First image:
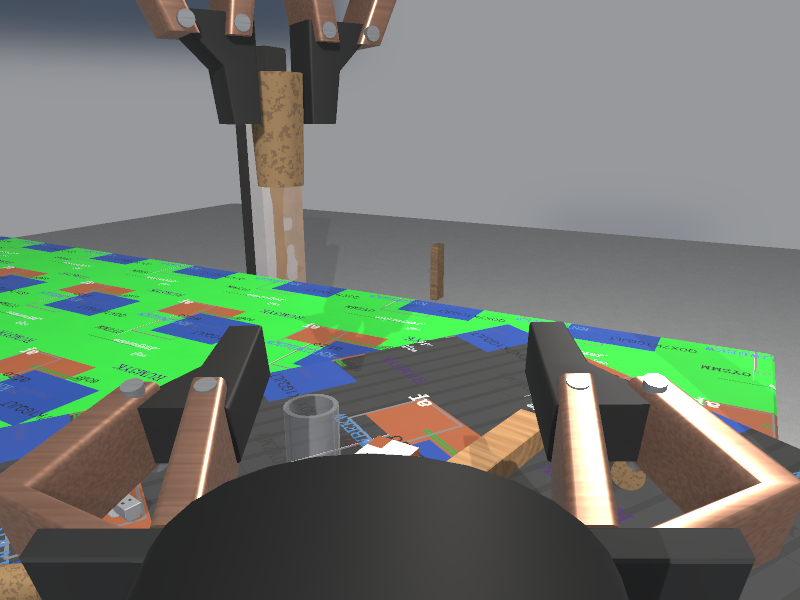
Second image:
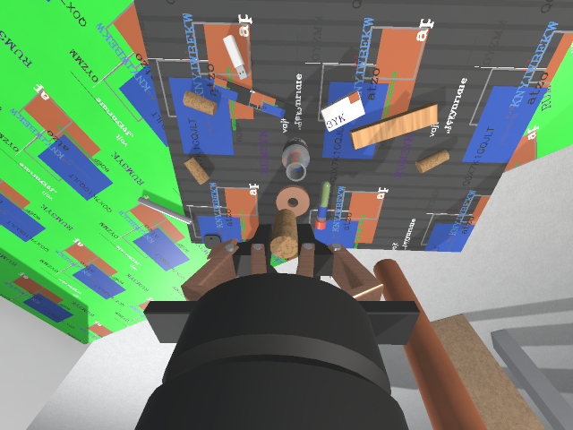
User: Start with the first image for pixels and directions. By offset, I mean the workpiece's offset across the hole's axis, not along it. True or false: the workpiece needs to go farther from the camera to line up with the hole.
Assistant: True
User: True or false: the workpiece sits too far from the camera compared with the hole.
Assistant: False
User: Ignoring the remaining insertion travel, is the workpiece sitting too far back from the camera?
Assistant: No.
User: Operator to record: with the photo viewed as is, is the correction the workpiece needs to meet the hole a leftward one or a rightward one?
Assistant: Rightward
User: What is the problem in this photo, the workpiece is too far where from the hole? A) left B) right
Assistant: A
